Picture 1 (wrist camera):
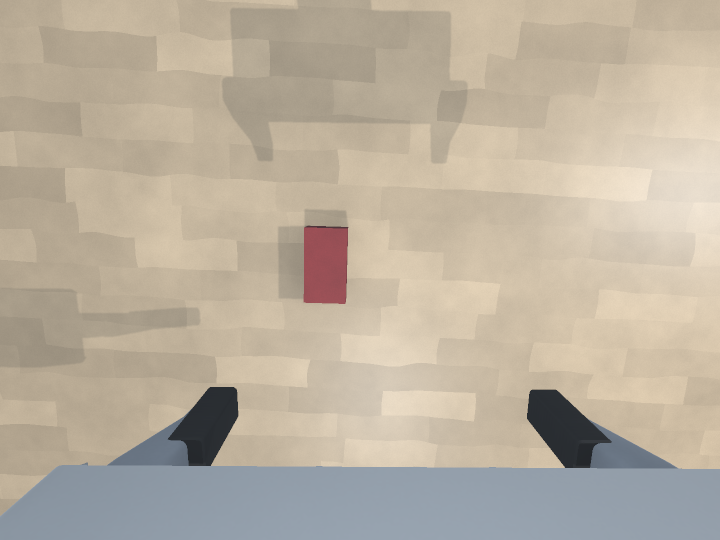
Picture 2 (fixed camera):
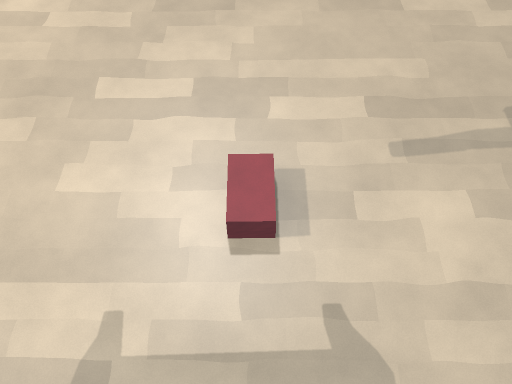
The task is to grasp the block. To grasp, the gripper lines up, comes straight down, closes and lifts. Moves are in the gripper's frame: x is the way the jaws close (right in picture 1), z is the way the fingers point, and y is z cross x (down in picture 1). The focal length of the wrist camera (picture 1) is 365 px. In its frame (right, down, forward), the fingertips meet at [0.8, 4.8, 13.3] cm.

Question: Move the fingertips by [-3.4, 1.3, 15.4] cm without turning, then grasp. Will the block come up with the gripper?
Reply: No.
